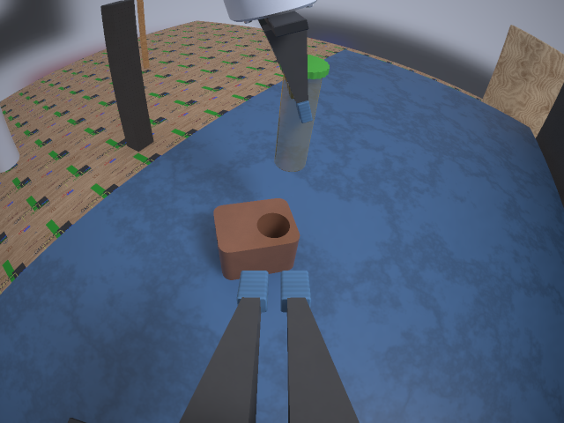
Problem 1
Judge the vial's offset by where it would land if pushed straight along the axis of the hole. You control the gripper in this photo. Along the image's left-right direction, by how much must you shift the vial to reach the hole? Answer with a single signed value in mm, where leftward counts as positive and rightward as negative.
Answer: +8.1 mm
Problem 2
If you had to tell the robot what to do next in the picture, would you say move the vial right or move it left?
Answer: I'd say move it left.
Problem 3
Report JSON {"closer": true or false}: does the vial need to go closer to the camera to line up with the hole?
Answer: {"closer": true}
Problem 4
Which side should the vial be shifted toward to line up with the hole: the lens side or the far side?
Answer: the lens side
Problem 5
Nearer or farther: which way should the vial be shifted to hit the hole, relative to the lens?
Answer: Nearer
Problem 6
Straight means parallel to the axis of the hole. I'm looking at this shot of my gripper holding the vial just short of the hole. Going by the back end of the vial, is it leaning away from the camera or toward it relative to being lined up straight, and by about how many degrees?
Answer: Toward the camera, 5°
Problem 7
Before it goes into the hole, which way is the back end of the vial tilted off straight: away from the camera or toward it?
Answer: The back end is tilted 5° toward the camera.
